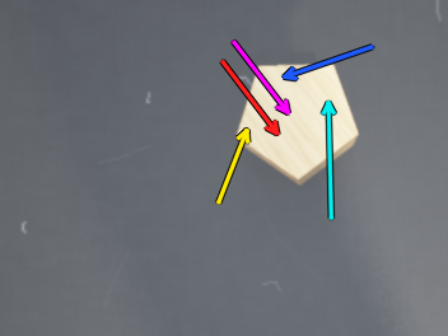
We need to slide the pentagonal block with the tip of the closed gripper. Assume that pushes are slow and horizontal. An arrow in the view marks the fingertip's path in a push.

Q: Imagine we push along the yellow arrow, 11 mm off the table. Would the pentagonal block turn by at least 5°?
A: Yes
